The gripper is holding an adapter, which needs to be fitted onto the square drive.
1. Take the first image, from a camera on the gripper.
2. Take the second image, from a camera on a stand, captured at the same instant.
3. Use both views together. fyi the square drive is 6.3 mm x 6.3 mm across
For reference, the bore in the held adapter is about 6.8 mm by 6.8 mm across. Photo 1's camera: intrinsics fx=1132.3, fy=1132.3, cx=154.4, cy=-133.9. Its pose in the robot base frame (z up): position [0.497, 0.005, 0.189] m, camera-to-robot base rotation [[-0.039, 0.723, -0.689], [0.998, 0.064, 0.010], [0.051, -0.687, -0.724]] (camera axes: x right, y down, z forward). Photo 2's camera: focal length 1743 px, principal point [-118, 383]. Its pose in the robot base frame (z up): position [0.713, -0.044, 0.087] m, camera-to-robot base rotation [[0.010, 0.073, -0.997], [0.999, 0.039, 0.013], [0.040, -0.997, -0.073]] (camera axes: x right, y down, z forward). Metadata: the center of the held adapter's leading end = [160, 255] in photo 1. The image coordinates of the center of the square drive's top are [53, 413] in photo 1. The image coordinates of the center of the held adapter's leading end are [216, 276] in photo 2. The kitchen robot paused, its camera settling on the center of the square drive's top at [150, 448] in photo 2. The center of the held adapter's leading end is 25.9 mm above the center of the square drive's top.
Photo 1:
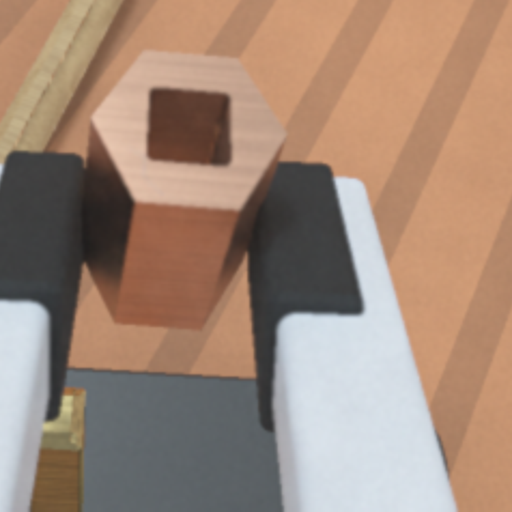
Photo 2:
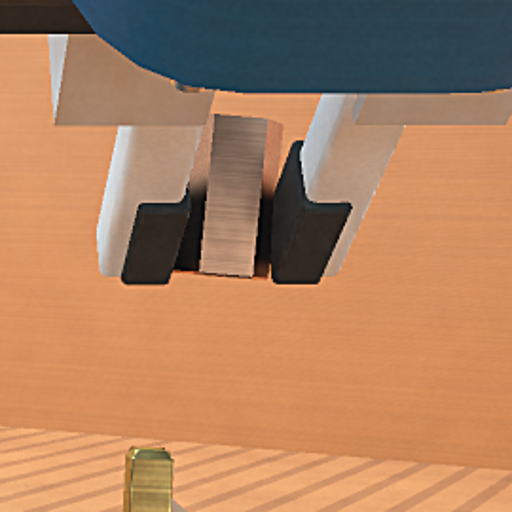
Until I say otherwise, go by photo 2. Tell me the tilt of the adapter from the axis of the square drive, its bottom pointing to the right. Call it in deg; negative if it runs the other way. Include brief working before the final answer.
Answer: Bottom at [216, 276]
20 mm back along its center line: [229, 143]
If it were straight, that would be at [223, 142]
The difference has a component of 5.8 px to the right
At about 6.77 px/mm, that's 5.8 / 6.77 = 0.9 mm
Its back end leans asin(0.9 / 20) = 3° that way, so its bottom points to the left
Answer: -3
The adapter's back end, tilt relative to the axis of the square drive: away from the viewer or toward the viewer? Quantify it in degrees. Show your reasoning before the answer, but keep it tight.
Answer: If it were straight, the adapter would be seen about 90° from end-on
It's seen about 91° from end-on
Its back end leans 91 - 90 = 1° away from the viewer, so its bottom points toward the viewer
Answer: 1 degree away
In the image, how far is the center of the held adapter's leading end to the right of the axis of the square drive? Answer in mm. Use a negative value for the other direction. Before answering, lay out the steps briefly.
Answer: Bottom at [216, 276], square drive at [150, 448]
Gap along the axis ≈ 25.9 mm
Pushed straight on, it lands at [207, 446]
Its miss has a component of 56.9 px to the right
Scale that way ≈ 6.75 px/mm
Offset = 56.9 / 6.75 = 8.4 mm
Answer: 8.4
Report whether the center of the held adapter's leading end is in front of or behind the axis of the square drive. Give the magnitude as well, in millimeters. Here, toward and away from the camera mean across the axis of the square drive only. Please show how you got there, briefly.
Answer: Photo 2: bottom at [216, 276], square drive at [150, 448]
Photo 1: bottom at [160, 255], square drive at [53, 413]
Let g be the gap along the axis, d the offset away from photo 2's camera, and s the offset to the right in photo 2
s ≈ 8.4 mm
In photo 2 it looks 26.6 mm out along the axis: 0.99 g + 0.1 d = 26.6
In photo 1 it looks 12.5 mm out along the axis: 0.31 g + 0.9 d - 0.3 s = 12.5
Solving: g = 26.1 mm, d = 7.7 mm
Answer: 7.7 mm behind
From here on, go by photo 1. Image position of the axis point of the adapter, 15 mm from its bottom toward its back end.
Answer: [177, 178]
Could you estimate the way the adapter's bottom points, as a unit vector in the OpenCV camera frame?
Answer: [-0.10, 0.69, 0.72]
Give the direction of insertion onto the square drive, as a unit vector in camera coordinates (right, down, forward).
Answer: [-0.05, 0.69, 0.72]
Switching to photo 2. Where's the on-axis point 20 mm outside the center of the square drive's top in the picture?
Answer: [157, 313]
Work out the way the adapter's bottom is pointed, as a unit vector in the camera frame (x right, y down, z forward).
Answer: [-0.08, 0.99, 0.07]
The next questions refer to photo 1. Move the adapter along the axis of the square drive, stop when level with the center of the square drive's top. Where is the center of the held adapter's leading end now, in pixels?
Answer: [147, 358]
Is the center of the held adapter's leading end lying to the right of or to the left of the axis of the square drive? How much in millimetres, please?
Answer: 9.9 mm right
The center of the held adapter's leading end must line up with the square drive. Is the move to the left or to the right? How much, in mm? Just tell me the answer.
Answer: 9.9 mm left
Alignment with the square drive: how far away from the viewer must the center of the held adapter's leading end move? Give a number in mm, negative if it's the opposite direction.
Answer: -6.1
